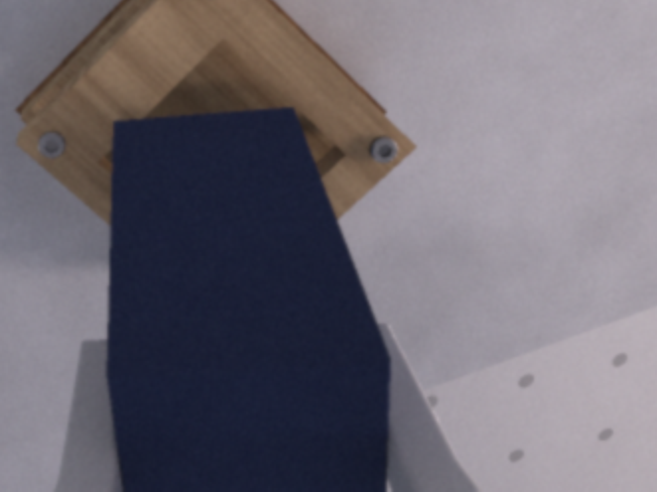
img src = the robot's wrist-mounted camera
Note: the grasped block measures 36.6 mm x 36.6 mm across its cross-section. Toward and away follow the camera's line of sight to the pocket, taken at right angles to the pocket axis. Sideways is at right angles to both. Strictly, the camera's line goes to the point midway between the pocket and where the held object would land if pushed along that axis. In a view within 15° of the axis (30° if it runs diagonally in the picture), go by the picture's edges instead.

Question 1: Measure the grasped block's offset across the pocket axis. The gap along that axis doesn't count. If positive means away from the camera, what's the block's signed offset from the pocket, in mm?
+2.2 mm
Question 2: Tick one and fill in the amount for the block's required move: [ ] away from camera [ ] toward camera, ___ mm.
Toward camera, 2.2 mm
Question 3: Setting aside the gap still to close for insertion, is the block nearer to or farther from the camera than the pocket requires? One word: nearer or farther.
farther
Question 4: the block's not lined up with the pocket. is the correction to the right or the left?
to the right
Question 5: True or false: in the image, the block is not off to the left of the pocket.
False
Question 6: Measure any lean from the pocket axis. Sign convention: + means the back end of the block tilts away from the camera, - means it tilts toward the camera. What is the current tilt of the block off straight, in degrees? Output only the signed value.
+7.8
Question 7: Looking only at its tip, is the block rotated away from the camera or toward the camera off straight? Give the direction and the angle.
Toward the camera, 7.8°
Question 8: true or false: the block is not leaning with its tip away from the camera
true
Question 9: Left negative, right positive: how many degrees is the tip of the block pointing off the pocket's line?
6.9°
